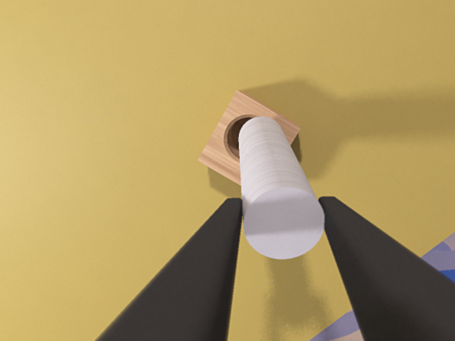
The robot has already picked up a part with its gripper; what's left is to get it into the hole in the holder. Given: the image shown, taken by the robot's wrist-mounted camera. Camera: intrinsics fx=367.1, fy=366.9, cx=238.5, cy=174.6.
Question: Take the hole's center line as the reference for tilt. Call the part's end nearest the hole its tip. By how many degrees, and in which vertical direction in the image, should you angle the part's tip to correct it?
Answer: 8.2° down
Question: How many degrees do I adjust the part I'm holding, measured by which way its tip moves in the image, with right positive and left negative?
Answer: 5.4°
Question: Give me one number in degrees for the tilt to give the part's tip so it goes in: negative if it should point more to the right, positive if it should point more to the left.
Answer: -5.4°
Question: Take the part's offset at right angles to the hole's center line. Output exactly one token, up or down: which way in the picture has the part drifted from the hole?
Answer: up
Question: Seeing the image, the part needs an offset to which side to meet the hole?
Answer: The left
